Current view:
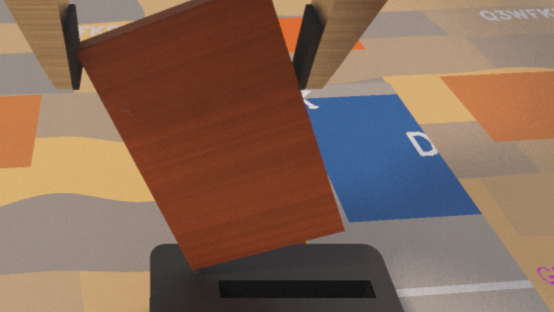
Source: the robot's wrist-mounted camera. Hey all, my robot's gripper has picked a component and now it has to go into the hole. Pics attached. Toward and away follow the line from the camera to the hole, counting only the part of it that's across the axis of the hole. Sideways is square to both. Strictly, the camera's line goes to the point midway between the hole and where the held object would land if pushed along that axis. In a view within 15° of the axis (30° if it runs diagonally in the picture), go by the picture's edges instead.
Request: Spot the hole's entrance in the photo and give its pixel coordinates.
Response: (296, 289)

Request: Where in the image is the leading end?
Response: (265, 244)

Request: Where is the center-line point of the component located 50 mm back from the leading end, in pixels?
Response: (212, 121)

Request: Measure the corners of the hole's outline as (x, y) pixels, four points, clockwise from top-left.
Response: (218, 280), (370, 280), (376, 298), (220, 298)

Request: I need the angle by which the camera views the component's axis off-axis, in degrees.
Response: 42.8°

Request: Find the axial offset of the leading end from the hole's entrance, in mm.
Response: 13.0 mm

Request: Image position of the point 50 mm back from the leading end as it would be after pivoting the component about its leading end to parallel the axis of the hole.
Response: (290, 127)

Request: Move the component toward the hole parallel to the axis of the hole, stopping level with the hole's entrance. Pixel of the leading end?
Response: (259, 268)

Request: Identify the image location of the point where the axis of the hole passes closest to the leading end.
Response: (303, 265)

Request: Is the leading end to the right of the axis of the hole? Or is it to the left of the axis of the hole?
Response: Left

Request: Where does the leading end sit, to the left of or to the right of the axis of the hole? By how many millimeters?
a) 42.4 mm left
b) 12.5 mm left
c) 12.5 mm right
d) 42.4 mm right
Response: b

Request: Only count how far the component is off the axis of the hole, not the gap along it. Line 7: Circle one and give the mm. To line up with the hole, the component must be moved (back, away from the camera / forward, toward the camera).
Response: Forward, toward the camera, 2.6 mm

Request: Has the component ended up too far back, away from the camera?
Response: Yes

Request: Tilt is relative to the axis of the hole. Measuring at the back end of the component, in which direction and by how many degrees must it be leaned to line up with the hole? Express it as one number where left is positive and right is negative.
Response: -23.9°
